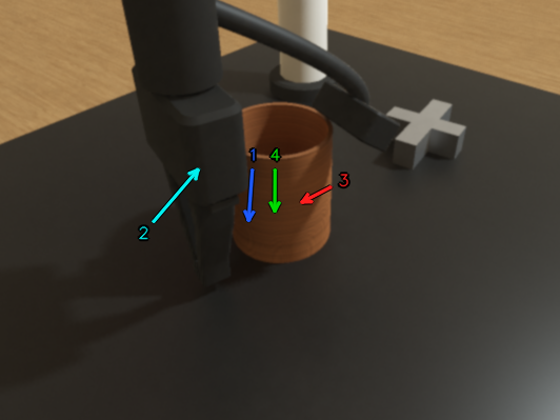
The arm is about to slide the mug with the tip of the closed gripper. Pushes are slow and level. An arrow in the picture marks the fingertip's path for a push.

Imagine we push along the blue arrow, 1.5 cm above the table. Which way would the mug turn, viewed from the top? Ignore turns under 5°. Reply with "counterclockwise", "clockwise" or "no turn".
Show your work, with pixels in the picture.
The push goes from (252, 169) to (248, 220).
In the picture, it goes mostly down.
The center of mass is at (273, 190). Projected to the push's height, it's at (274, 216).
The push's line passes left of the center of mass.
Pushing down, left of the center of mass, turns it counterclockwise.
Answer: counterclockwise
